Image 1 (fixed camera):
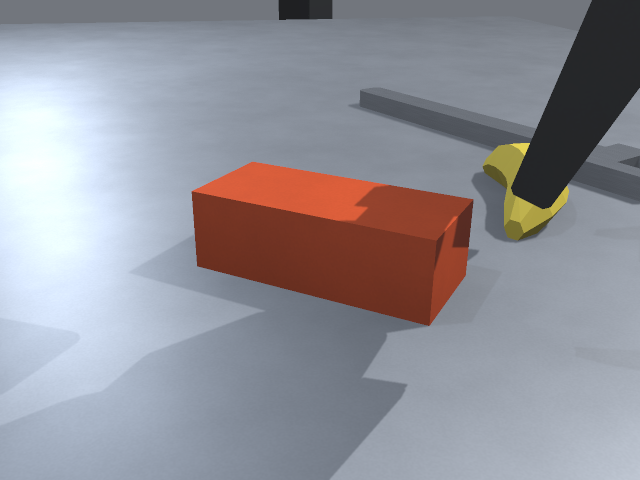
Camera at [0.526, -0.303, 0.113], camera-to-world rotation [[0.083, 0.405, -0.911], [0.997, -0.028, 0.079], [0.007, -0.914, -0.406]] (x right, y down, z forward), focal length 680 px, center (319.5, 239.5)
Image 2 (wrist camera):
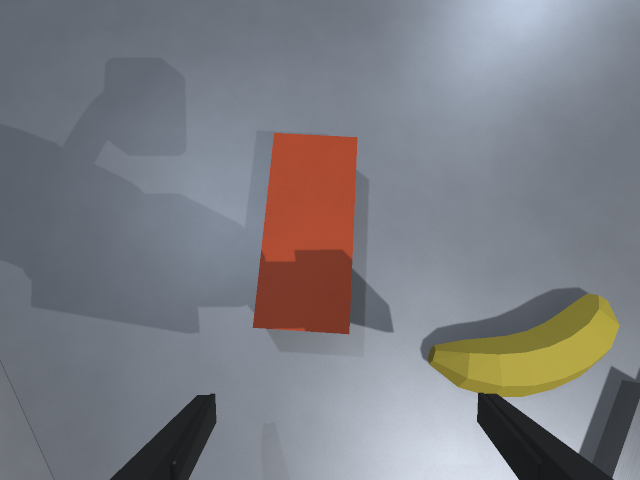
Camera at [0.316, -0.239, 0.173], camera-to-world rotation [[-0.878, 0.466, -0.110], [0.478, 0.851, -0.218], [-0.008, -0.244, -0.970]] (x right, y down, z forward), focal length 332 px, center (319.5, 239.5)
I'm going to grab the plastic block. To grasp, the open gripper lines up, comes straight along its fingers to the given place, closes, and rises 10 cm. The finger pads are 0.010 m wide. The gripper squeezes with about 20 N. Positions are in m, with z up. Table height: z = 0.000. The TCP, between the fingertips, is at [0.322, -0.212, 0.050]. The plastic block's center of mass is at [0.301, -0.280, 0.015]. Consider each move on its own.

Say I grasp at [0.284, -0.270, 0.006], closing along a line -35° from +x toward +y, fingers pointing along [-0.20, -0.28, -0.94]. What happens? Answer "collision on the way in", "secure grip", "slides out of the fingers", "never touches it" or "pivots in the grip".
secure grip

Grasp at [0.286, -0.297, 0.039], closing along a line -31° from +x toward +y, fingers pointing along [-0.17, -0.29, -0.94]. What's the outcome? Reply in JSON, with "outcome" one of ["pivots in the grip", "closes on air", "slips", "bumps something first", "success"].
{"outcome": "closes on air"}

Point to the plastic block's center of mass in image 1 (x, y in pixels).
[330, 234]

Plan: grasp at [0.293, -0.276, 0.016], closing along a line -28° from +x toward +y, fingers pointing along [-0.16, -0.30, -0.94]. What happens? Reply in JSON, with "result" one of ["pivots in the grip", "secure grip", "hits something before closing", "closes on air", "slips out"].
{"result": "secure grip"}

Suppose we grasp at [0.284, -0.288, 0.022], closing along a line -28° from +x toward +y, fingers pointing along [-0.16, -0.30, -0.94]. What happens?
It's held firmly, and lifts cleanly.

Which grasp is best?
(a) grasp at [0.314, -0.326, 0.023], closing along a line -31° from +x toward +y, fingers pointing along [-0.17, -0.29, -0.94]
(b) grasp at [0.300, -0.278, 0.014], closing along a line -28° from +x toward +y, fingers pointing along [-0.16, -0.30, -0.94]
(b)

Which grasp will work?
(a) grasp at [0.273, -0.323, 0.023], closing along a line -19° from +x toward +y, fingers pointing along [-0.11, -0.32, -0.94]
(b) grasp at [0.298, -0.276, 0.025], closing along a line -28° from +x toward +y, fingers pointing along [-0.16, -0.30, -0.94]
(b)

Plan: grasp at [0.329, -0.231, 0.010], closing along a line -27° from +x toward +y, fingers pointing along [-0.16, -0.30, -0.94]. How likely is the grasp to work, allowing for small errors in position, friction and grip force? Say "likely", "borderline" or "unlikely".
unlikely

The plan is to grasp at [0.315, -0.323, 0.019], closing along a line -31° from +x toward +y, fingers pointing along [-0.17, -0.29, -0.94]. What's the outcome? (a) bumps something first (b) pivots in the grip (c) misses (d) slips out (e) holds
a

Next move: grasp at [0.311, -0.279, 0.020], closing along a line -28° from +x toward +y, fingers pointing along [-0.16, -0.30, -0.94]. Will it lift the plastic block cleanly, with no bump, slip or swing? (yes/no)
yes
